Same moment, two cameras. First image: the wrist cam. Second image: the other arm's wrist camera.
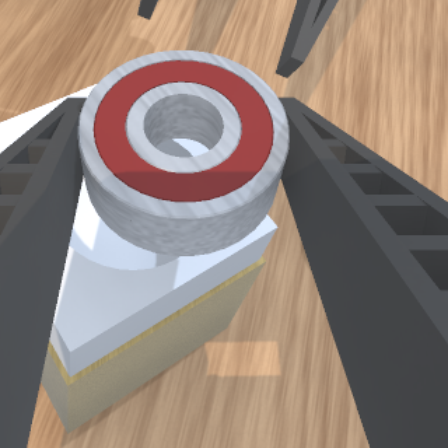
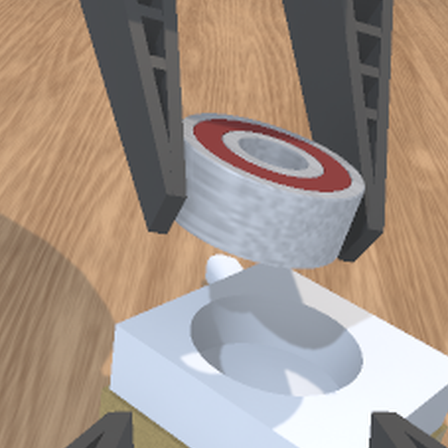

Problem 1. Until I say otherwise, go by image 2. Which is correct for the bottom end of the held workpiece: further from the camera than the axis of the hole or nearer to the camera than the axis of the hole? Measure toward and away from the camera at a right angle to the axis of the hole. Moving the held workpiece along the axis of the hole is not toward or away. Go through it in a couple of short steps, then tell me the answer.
Image 2: lower end at (251, 220), hole at (277, 341)
Image 1: lower end at (181, 167), hole at (130, 192)
Let g be the gap along the axis, d the offset away from image 2's camera, and s the offset to the right in image 2
s ≈ -10.1 mm
In image 2 it looks 20.4 mm out along the axis: 0.85 g + 0.53 d + 0.02 s = 20.4
In image 1 it looks 5.8 mm out along the axis: 0.53 g - 0.81 d + 0.27 s = 5.8
Solving: g = 21.9 mm, d = 3.8 mm
=> further

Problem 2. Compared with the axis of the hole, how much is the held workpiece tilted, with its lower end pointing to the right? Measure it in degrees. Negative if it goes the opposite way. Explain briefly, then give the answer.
Lower end at (251, 220)
10 mm back along its center line: (268, 168)
If it were straight, that would be at (262, 168)
The difference has a component of 5.9 px to the right
At about 5.59 px/mm, that's 5.9 / 5.59 = 1.1 mm
Its top leans asin(1.1 / 10) = 6° that way, so its lower end points to the left
=> -6

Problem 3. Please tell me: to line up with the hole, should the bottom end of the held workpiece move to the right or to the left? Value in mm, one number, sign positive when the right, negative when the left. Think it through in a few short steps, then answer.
Lower end at (251, 220), hole at (277, 341)
Gap along the axis ≈ 21.9 mm
Pushed straight in, it lands at (231, 320)
Its miss has a component of 49.4 px to the left
Scale that way ≈ 4.9 px/mm
Offset = 49.4 / 4.9 = 10.1 mm
=> 10.1

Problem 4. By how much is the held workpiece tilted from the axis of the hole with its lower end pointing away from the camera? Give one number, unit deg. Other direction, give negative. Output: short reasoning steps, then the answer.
Lower end at (251, 220)
10 mm back along its center line: (268, 168)
If it were straight, that would be at (262, 168)
The difference has a component of 1.1 px further from the camera
At about 2.07 px/mm, that's 1.1 / 2.07 = 0.5 mm
Its top leans asin(0.5 / 10) = 3° that way, so its lower end points nearer to the camera
=> -3
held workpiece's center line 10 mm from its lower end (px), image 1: (182, 134)
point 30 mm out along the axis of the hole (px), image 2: (313, 199)
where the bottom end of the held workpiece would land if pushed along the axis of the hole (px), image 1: (166, 226)
